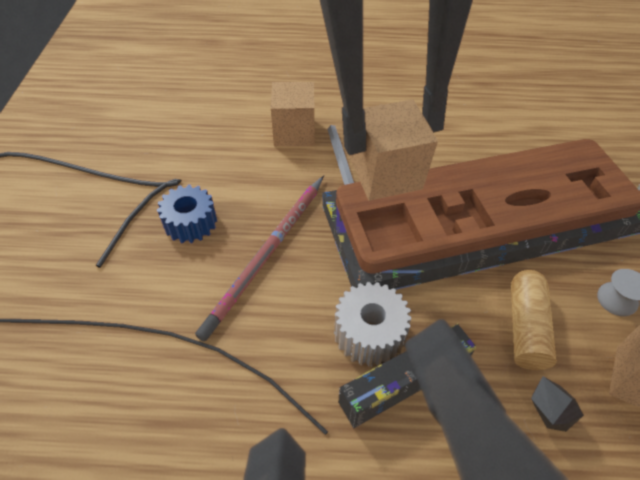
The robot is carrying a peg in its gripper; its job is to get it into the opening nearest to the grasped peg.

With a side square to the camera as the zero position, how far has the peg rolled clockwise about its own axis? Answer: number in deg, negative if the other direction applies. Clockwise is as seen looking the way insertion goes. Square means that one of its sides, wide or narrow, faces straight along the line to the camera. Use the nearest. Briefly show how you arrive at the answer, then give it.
Across its leading end, its midline runs from (359, 179) to (411, 168)
Square to the camera, that would run from (358, 168) to (413, 179)
So it's rolled about 30° counterclockwise
Answer: -30
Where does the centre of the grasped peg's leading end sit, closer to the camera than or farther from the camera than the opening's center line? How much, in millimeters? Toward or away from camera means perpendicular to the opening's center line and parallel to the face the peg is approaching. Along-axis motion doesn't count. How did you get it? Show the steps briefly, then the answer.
Leading end at (385, 173), opening at (389, 226)
Gap along the axis ≈ 41.1 mm
Pushed straight in, it lands at (378, 221)
Its miss has a component of 3.6 px farther from the camera
Scale that way ≈ 1.23 px/mm
Offset = 3.6 / 1.23 = 2.9 mm
Answer: 2.9 mm farther
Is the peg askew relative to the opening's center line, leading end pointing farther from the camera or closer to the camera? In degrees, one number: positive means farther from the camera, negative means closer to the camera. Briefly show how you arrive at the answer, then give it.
Leading end at (385, 173)
30 mm back along its center line: (394, 134)
If it were straight, that would be at (391, 131)
The difference has a component of 2.0 px closer to the camera
At about 1.28 px/mm, that's 2.0 / 1.28 = 1.6 mm
Its rear end leans asin(1.6 / 30) = 3° that way, so its leading end points farther from the camera
Answer: 3
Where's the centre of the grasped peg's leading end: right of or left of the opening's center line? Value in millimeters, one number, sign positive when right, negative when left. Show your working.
Leading end at (385, 173), opening at (389, 226)
Gap along the axis ≈ 41.1 mm
Pushed straight in, it lands at (378, 221)
Its miss has a component of 11.0 px left
Scale that way ≈ 1.62 px/mm
Offset = 11.0 / 1.62 = 6.8 mm
Answer: -6.8
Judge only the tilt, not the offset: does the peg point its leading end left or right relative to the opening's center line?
Left
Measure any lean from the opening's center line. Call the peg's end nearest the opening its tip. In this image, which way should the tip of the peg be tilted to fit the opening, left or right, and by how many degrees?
Right, 3 degrees
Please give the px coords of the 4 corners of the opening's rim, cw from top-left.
(356, 212), (404, 202), (423, 241), (372, 251)
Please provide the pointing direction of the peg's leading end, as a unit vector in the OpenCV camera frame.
[-0.04, 0.56, 0.82]
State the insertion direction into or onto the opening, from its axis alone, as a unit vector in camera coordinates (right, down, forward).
[0.00, 0.61, 0.79]
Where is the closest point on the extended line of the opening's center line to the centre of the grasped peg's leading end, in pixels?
(397, 179)
